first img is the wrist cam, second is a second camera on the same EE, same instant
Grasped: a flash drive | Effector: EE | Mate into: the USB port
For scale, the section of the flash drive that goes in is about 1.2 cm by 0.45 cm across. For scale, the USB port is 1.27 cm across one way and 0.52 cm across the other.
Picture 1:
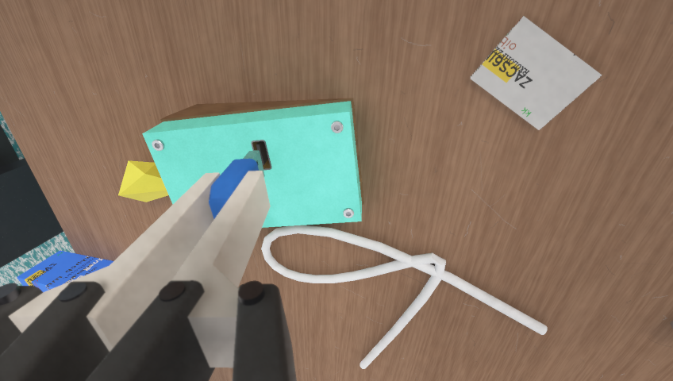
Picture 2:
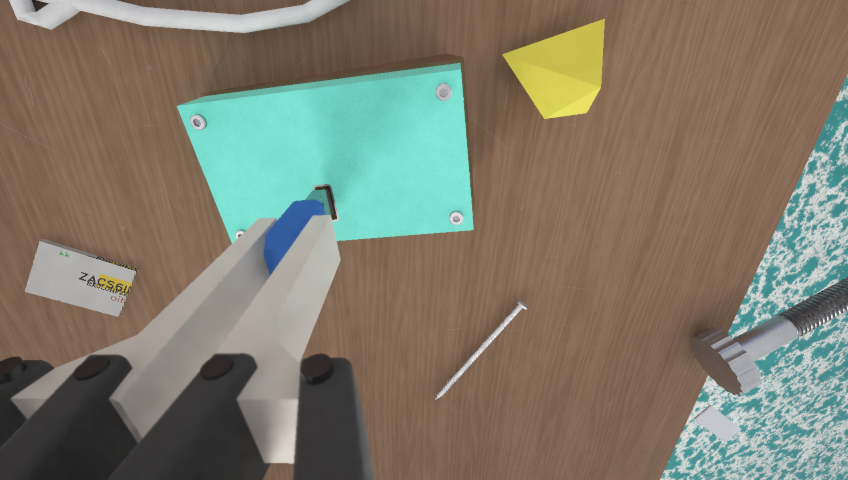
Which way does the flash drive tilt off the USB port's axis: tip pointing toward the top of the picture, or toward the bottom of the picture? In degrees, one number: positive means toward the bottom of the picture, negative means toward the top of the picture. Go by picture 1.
0
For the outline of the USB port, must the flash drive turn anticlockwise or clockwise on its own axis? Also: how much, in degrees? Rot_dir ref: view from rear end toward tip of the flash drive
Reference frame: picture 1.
anticlockwise, 2°
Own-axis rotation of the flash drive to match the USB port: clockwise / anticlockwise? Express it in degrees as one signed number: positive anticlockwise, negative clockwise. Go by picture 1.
2
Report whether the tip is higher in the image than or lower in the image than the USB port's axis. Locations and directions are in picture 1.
lower
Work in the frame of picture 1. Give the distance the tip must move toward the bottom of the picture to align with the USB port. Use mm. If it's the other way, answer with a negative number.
-1.4
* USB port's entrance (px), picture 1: [261, 155]
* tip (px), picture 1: [257, 163]
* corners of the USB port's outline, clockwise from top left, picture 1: [252, 142], [264, 140], [270, 168], [259, 169]
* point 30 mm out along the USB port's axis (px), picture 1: [238, 189]
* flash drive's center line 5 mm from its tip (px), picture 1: [253, 168]
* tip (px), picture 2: [322, 206]
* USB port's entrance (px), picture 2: [326, 203]
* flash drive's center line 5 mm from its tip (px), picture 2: [318, 212]
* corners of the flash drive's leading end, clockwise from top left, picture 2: [312, 190], [325, 189], [332, 222], [319, 223]
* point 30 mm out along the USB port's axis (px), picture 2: [296, 247]
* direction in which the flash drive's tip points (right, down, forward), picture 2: [0.07, -0.48, 0.87]
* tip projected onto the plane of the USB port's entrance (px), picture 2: [327, 199]
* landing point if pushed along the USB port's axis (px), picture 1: [260, 158]
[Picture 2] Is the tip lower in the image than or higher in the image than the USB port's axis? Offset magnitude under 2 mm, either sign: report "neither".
neither
